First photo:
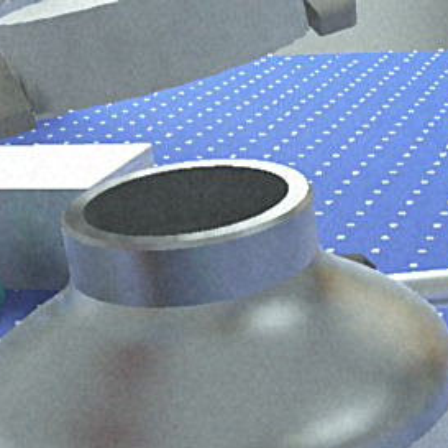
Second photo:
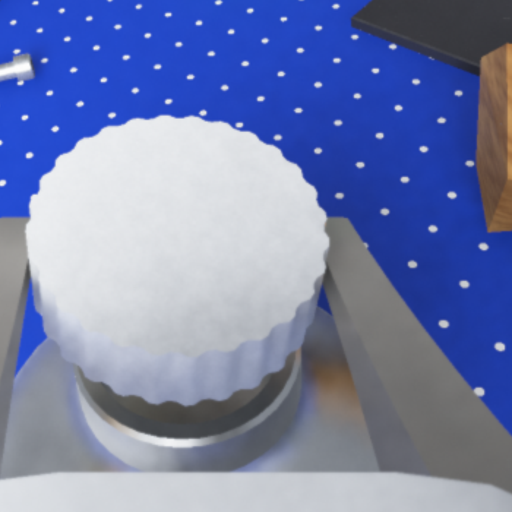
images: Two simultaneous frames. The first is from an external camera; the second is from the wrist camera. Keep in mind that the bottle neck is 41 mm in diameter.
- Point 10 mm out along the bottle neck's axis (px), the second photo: (180, 303)
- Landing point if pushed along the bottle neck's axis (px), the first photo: (183, 193)
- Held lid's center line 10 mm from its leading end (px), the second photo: (176, 235)

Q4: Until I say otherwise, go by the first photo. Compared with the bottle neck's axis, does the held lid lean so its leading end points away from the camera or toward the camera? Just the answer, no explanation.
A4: Toward

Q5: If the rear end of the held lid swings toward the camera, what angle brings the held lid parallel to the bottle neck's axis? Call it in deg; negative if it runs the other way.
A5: 5

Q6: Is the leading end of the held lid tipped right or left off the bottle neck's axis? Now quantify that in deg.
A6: Right, 8°

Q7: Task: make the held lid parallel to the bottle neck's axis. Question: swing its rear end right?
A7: Yes
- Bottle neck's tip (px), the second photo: (184, 341)
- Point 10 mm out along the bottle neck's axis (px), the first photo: (177, 138)
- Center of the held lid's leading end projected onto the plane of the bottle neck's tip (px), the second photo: (183, 353)
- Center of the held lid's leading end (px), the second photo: (174, 273)

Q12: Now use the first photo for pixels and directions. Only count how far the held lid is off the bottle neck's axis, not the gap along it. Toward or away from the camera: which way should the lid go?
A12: Toward the camera
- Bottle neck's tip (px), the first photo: (186, 198)
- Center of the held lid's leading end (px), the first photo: (165, 67)
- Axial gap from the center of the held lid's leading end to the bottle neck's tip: 20.7 mm

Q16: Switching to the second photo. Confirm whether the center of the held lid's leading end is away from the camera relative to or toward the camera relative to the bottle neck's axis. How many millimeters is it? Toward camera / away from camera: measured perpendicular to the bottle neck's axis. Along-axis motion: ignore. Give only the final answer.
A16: Toward, 2.7 mm
